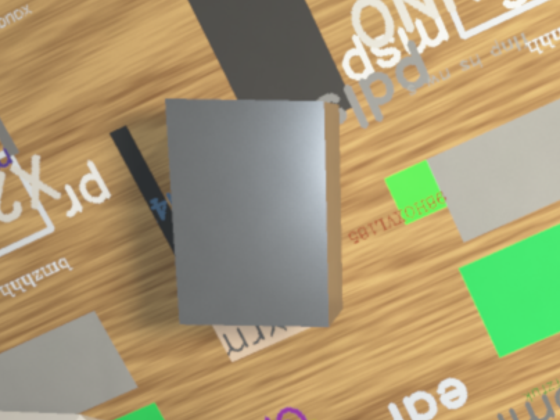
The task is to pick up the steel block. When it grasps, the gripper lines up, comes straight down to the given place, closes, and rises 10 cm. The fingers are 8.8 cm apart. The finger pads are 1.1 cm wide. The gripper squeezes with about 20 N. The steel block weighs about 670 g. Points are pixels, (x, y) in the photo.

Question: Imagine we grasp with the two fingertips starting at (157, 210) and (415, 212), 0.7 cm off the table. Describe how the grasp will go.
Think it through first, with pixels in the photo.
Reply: Way in: clear.
The fingers overlap it by 1.8 cm from their tips.
Width at the pads: 4.8 cm
Once gripped, the pads press on it head-on.
Weight: about 670 g
Center of mass: (261, 212), 0.0 cm horizontally from the middle of where it's gripped
The pads can hold that.
Answer: It's held firmly, and lifts cleanly.
